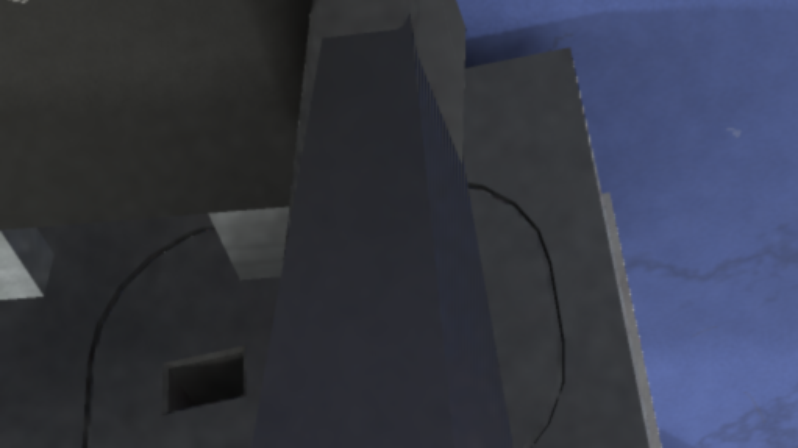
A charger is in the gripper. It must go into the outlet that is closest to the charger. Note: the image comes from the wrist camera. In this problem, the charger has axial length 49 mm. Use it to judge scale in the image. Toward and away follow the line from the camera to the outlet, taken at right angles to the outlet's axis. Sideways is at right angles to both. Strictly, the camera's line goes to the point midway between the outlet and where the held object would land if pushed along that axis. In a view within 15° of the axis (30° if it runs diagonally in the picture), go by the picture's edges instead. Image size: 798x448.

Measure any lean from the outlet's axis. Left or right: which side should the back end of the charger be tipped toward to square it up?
Left
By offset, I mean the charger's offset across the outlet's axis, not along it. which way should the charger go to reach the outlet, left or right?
right
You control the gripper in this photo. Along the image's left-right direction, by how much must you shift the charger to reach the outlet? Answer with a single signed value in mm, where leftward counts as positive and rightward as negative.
-8.8 mm
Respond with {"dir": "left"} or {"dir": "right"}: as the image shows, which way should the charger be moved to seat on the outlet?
{"dir": "right"}
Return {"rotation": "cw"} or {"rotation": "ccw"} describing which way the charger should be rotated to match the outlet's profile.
{"rotation": "ccw"}
